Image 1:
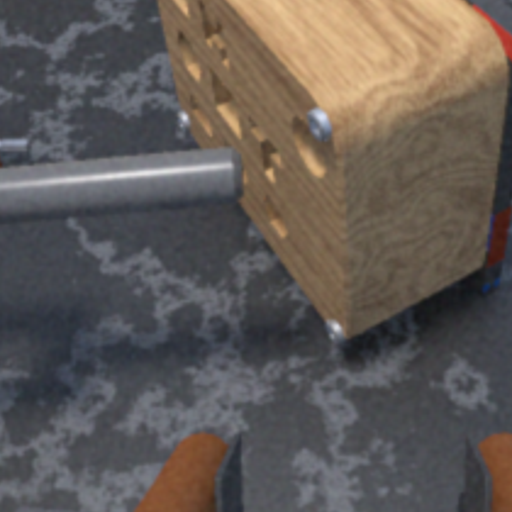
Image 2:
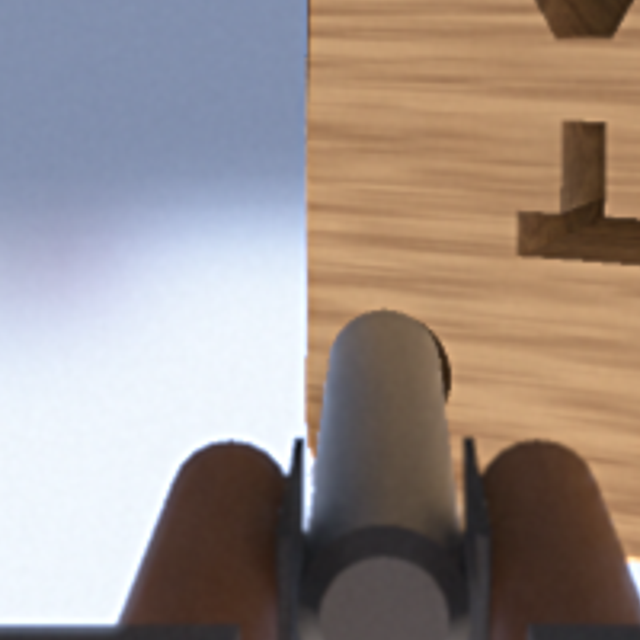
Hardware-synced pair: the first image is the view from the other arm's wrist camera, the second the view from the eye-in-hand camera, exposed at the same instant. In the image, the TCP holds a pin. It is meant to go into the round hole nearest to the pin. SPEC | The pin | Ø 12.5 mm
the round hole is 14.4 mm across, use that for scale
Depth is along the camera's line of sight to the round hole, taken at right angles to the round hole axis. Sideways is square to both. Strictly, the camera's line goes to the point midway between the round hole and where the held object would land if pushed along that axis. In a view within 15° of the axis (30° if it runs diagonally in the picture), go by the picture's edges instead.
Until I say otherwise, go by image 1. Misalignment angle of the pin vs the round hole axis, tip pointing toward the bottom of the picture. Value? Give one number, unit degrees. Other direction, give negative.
20
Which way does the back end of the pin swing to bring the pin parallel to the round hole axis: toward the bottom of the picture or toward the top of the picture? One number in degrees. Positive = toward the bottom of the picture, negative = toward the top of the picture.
20
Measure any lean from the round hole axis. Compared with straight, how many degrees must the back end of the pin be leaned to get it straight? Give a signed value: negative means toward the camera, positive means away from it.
-17°
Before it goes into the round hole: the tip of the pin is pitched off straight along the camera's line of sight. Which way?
Toward the lens
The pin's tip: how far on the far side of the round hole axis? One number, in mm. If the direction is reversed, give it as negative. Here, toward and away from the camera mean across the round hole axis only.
7
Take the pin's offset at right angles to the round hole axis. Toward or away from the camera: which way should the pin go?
Toward the camera
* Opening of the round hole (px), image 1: [308, 147]
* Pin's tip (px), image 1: [242, 174]
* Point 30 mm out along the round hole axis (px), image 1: [182, 204]
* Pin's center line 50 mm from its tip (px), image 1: [21, 194]
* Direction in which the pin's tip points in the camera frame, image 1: [0.99, -0.09, 0.07]
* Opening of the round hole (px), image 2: [397, 373]
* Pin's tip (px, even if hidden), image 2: [384, 361]
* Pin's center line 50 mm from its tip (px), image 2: [384, 508]
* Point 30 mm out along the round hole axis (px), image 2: [278, 432]
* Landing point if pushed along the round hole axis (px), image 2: [433, 337]
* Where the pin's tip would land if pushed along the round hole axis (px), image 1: [298, 149]
